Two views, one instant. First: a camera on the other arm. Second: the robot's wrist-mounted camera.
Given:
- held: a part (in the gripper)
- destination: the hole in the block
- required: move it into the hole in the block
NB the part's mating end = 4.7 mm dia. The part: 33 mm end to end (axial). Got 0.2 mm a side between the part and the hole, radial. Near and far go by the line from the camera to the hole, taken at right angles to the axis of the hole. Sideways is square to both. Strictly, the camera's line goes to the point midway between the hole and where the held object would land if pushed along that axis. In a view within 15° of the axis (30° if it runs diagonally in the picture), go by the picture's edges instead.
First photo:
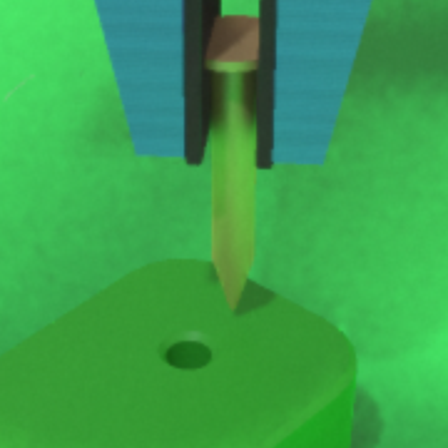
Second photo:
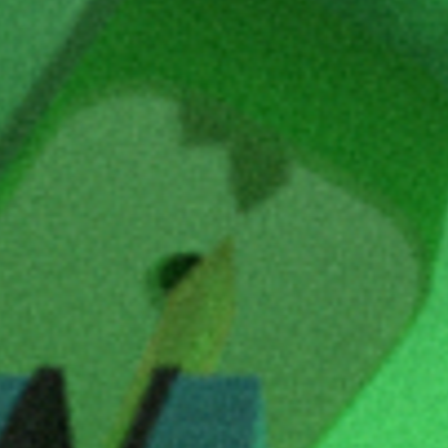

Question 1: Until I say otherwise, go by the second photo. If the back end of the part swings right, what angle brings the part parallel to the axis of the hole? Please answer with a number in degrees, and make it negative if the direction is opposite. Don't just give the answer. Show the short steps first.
Leading end at [231, 238]
10 mm back along its center line: [189, 338]
If it were straight, that would be at [190, 341]
The difference has a component of 2.6 px left
At about 14.62 px/mm, that's 2.6 / 14.62 = 0.2 mm
Its back end leans asin(0.2 / 10) = 1° that way, so its leading end points right
So: 1
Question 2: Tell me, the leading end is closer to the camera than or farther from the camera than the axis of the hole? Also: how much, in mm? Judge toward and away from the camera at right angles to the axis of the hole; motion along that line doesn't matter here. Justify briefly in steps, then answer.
The second photo: leading end at [231, 238], hole at [188, 287]
The first photo: leading end at [232, 307], hole at [188, 349]
Let g be the gap along the axis, d the offset away from the second photo's camera, and s the offset to the right in the second photo
s ≈ 1.6 mm
In the second photo it looks -4.0 mm out along the axis: 0.7 g + 0.72 d - 0.01 s = -4.0
In the first photo it looks 4.7 mm out along the axis: 0.77 g - 0.55 d - 0.33 s = 4.7
Solving: g = 1.7 mm, d = -7.2 mm
So: Closer, 7.2 mm
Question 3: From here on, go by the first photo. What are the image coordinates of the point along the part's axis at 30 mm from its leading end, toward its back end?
[233, 67]
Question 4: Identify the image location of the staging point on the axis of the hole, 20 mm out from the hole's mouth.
[186, 199]
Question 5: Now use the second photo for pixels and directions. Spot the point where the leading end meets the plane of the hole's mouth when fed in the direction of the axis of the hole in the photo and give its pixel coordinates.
[237, 222]
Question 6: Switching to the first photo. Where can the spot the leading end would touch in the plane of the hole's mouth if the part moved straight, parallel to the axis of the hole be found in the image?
[232, 319]
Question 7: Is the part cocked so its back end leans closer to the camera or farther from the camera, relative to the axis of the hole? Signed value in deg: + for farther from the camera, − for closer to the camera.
1
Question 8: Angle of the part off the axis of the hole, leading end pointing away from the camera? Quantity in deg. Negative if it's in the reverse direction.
-1
